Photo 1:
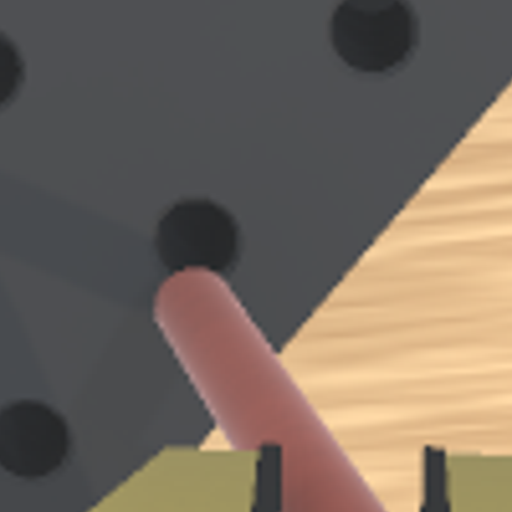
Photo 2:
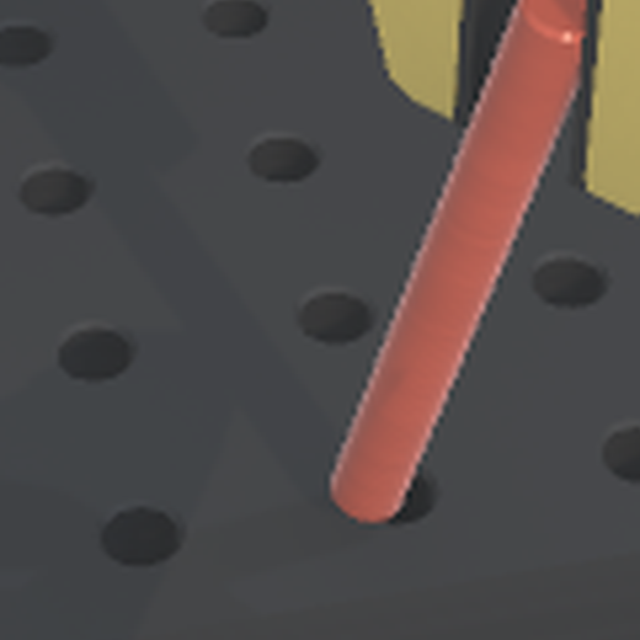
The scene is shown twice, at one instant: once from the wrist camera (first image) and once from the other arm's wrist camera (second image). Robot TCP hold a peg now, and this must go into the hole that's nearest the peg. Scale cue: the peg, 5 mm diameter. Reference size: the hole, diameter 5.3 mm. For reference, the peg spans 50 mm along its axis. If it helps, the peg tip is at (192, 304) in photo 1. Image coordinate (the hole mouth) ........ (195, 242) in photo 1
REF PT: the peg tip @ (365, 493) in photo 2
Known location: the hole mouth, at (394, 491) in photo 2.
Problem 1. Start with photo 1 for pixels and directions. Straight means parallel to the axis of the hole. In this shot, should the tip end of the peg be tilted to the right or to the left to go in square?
It should be tilted to the right.
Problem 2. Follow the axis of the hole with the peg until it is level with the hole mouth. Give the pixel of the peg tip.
(194, 292)
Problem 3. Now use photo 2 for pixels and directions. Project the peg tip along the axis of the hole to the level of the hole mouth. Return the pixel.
(364, 519)
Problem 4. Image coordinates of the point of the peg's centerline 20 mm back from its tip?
(436, 318)
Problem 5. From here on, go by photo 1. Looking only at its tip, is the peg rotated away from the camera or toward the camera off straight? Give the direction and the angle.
Away from the camera, 3.5°
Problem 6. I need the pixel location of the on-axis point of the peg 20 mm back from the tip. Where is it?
(255, 401)
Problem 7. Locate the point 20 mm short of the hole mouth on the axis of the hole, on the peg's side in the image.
(173, 336)
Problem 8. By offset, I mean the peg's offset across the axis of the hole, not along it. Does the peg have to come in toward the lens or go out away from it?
in
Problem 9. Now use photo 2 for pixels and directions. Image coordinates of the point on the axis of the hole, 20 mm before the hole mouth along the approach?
(405, 282)
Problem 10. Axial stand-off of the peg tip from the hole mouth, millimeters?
2.7 mm
